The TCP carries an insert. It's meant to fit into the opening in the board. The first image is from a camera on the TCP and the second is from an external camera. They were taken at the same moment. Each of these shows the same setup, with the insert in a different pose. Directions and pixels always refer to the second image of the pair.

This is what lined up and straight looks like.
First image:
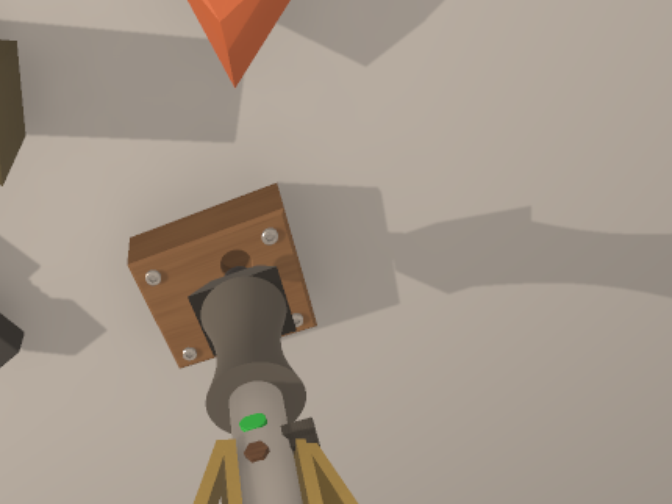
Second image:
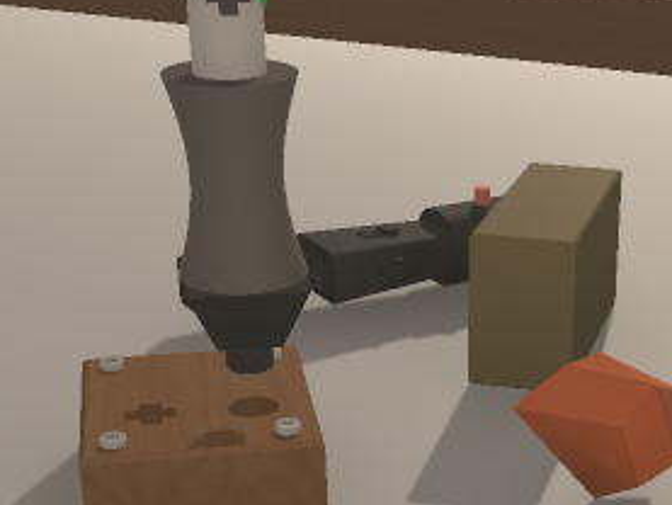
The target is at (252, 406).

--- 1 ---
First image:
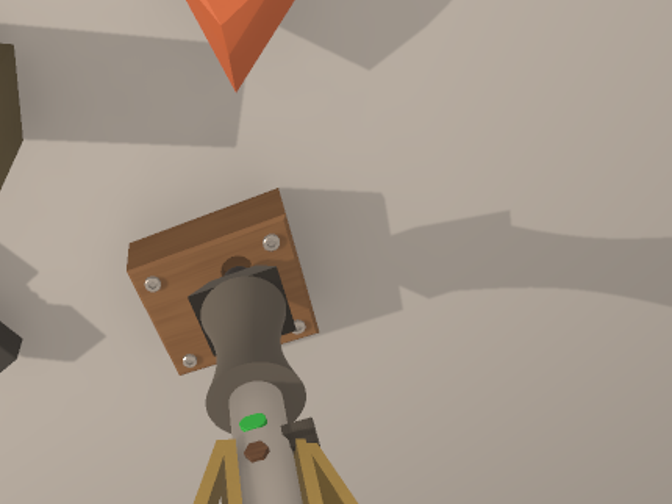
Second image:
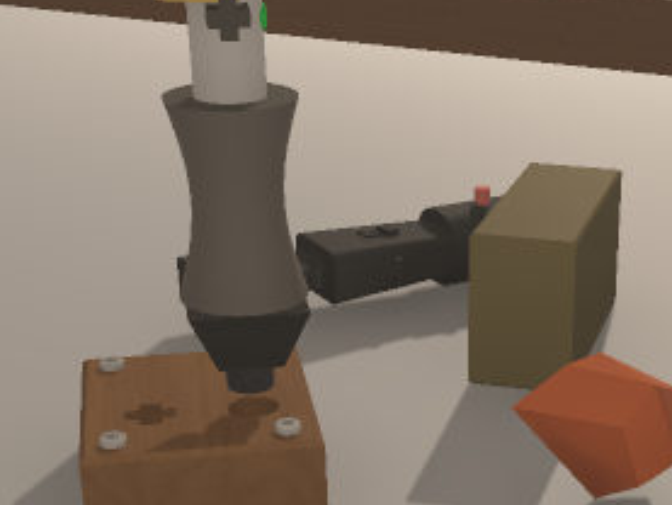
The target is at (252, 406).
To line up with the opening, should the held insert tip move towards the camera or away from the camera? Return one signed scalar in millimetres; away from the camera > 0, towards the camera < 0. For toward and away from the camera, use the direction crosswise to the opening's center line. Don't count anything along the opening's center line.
0.0
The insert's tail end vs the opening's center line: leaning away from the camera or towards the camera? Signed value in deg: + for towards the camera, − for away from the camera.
0
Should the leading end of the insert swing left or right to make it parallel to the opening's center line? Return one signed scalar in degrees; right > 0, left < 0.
0

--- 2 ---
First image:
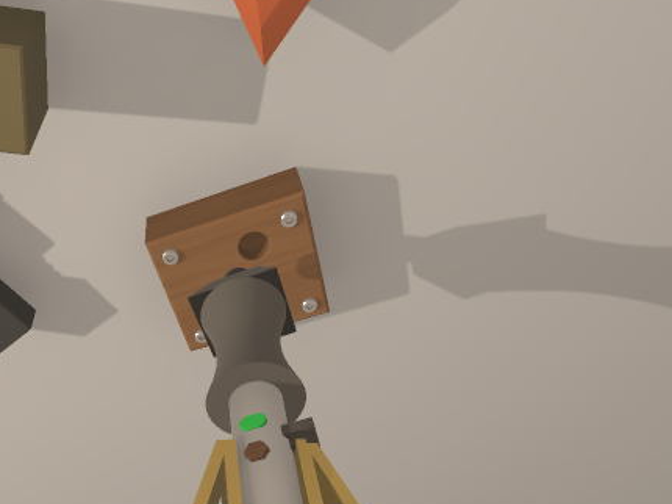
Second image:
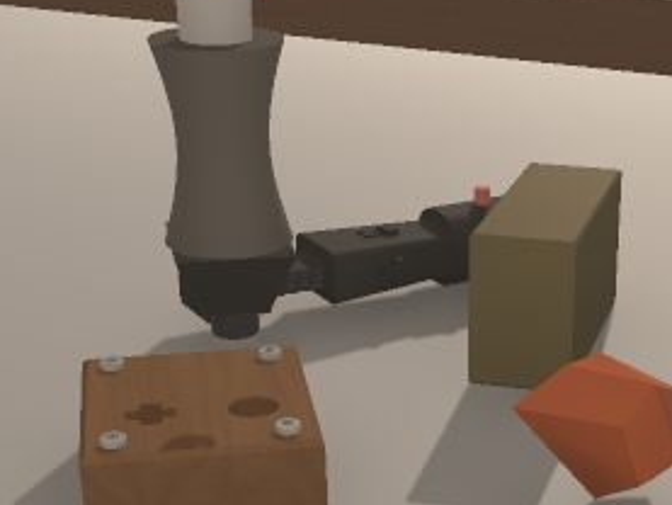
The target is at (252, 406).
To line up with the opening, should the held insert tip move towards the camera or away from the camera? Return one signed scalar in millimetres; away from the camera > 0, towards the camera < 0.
-5.7
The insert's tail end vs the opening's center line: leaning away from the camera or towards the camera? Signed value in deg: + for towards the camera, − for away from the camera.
0
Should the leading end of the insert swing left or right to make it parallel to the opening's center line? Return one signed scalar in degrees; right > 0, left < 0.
0

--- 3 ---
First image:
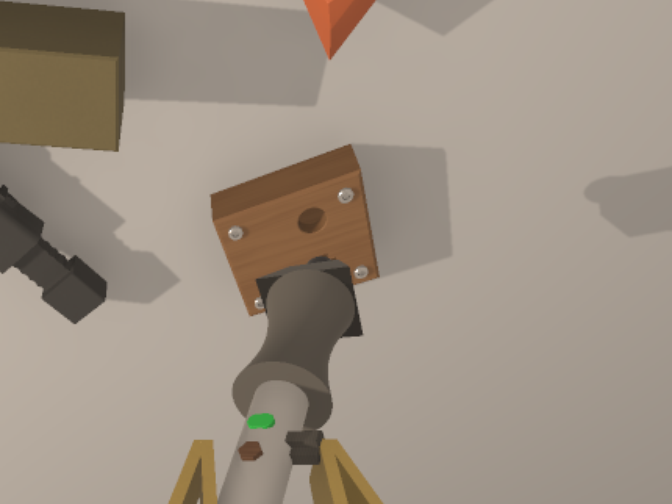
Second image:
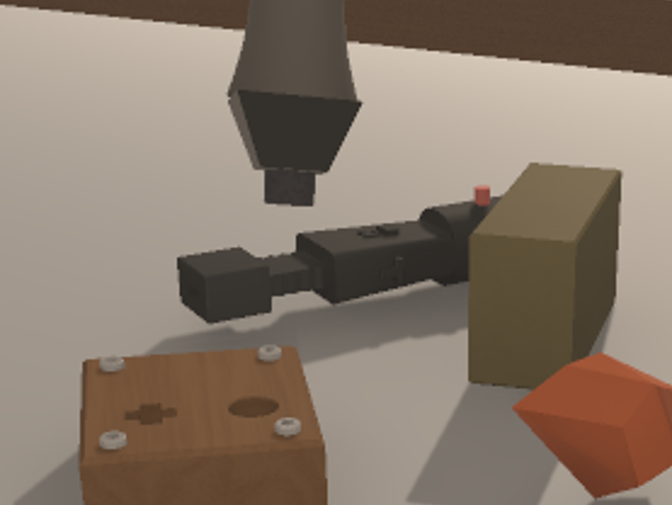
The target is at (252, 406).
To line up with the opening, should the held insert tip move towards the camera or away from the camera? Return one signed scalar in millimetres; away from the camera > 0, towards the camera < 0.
-1.5
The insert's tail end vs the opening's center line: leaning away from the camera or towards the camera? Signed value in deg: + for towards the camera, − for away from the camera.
-18
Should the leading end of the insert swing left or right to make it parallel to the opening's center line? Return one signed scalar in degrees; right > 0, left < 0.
6
